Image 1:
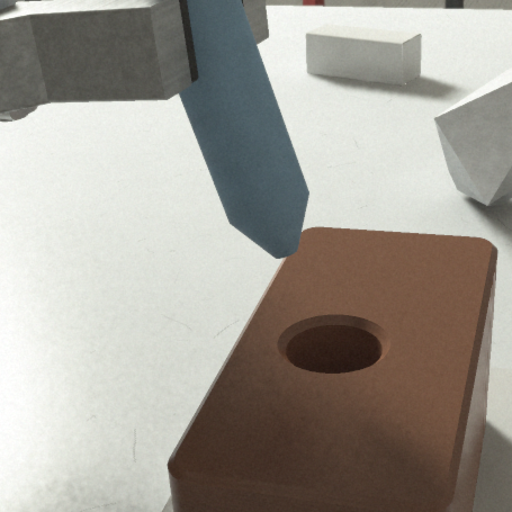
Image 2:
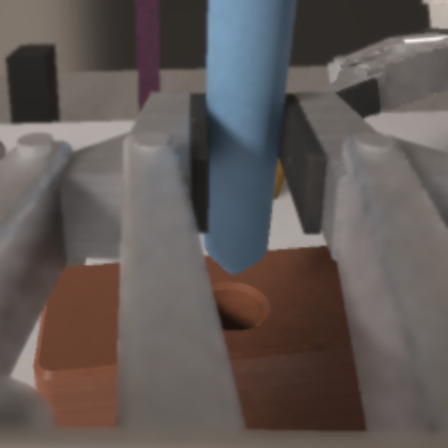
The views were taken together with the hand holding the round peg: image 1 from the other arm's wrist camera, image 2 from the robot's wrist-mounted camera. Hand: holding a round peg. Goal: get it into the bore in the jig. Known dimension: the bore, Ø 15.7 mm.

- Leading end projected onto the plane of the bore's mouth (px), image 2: (232, 326)
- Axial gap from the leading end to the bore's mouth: 0.015 m
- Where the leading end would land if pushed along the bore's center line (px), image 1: (290, 333)
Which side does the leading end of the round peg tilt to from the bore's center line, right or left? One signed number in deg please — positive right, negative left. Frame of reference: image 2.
-2
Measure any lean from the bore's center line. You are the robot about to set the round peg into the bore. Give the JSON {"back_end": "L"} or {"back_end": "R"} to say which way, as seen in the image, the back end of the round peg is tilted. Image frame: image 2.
{"back_end": "R"}
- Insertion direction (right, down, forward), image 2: [0.01, 0.97, 0.25]
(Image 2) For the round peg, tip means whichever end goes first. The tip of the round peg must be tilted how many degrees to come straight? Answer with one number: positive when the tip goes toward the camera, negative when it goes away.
+18°
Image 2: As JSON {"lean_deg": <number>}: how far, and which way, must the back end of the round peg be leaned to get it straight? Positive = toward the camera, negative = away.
{"lean_deg": -18}
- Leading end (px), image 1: (286, 253)
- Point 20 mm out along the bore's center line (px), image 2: (232, 227)
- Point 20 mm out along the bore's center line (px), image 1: (331, 230)
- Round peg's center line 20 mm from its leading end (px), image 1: (241, 134)
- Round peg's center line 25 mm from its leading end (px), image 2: (239, 179)
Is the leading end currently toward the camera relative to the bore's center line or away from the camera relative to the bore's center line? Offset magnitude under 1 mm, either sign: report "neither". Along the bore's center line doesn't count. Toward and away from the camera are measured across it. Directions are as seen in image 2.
Toward
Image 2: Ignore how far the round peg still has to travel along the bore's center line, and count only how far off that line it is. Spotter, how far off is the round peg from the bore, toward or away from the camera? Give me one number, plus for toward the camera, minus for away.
+8 mm
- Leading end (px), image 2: (234, 267)
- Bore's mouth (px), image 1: (333, 342)
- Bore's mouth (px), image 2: (230, 304)
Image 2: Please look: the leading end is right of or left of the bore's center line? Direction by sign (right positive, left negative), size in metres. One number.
0.001
